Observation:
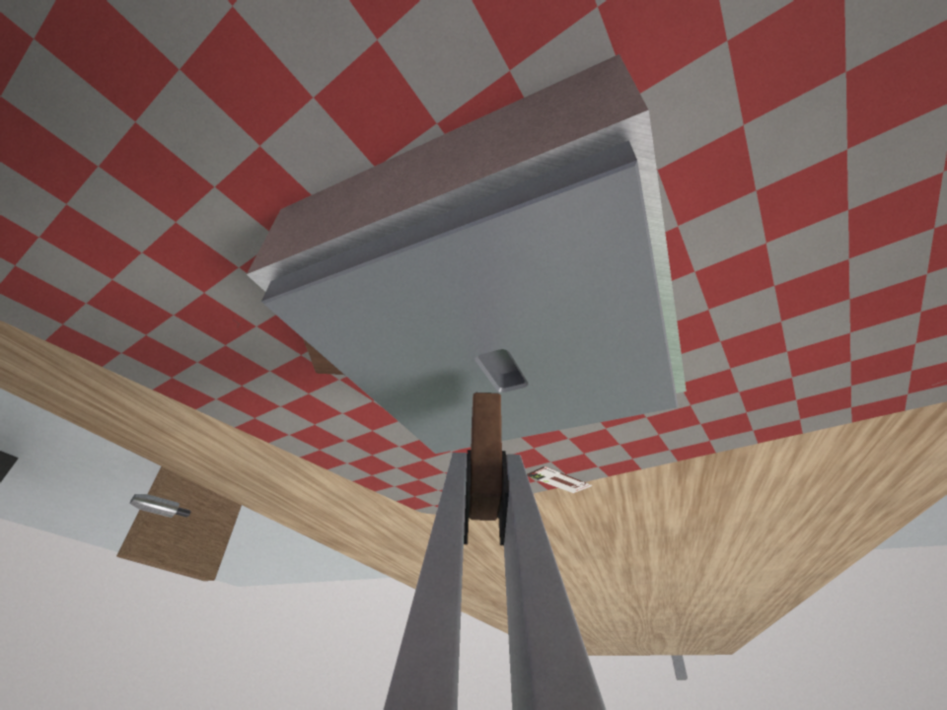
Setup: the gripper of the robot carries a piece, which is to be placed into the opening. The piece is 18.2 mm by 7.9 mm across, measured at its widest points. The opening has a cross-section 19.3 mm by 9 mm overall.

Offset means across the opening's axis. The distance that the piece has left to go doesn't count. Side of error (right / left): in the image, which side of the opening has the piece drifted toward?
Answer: Left

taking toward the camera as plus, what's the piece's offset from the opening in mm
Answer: -2.4 mm

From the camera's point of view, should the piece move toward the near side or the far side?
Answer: Toward the near side.

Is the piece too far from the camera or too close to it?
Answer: Too far from the camera, by 2.4 mm.

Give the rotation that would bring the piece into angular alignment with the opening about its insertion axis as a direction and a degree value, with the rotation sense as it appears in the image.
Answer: anticlockwise 26 deg

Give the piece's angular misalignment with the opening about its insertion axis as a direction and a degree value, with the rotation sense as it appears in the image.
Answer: clockwise 26 deg

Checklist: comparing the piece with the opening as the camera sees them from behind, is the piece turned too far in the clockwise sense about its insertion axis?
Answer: Yes
